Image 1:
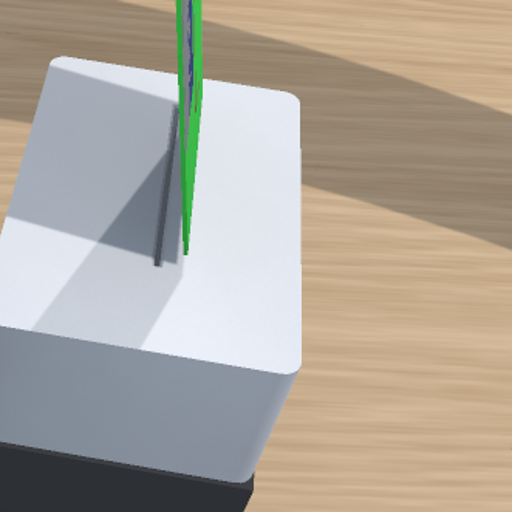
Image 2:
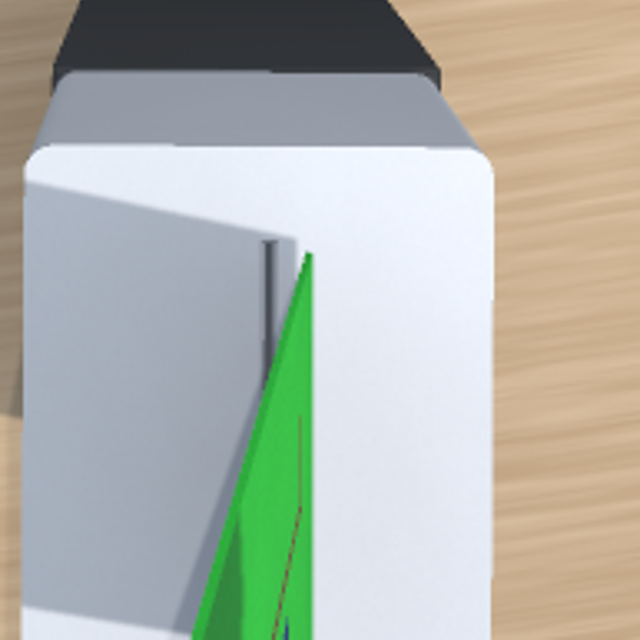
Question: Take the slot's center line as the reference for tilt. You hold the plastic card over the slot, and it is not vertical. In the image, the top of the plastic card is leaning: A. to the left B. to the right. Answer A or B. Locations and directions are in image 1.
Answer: A
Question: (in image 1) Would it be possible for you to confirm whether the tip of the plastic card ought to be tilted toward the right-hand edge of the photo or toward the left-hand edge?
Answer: It ought to be tilted toward the left-hand edge.
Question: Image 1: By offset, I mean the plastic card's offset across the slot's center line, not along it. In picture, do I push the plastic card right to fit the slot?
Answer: No
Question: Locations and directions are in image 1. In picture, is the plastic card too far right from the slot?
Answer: Yes
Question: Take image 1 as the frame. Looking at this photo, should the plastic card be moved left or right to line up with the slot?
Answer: It should be moved left.
